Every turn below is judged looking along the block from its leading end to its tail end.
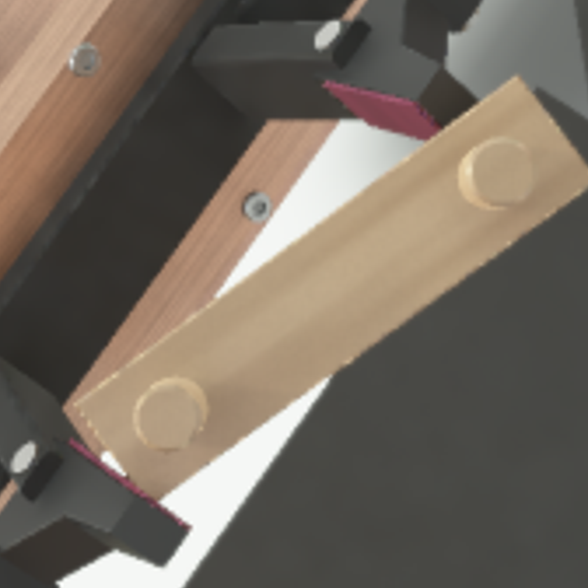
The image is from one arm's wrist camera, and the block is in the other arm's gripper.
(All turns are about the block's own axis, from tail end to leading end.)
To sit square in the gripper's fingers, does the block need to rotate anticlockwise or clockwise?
anticlockwise
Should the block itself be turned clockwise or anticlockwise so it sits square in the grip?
anticlockwise
